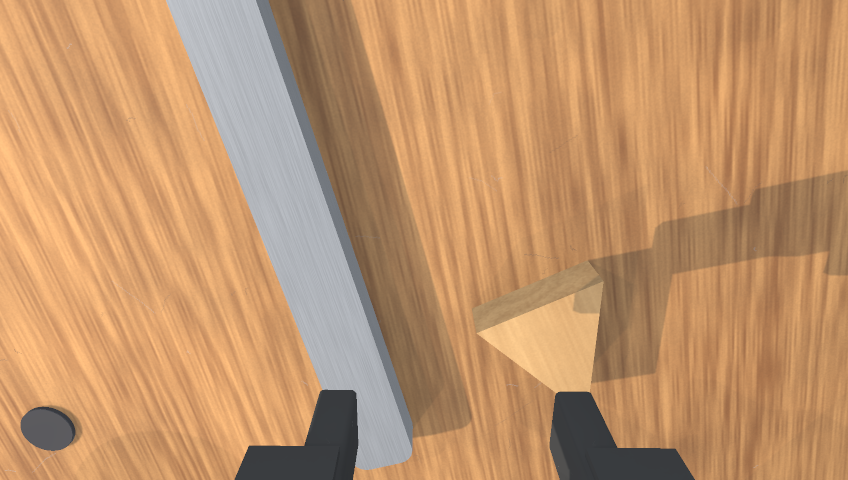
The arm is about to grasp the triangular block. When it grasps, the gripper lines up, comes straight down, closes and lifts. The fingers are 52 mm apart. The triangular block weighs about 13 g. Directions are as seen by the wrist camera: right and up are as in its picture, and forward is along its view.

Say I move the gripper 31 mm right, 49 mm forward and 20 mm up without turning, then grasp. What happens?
It's held firmly, and lifts cleanly.

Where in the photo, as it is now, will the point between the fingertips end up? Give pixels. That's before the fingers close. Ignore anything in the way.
[532, 315]

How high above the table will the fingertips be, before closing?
9 mm

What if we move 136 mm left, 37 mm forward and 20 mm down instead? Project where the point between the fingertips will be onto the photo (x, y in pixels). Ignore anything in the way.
[47, 440]

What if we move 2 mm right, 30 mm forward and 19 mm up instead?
[455, 328]
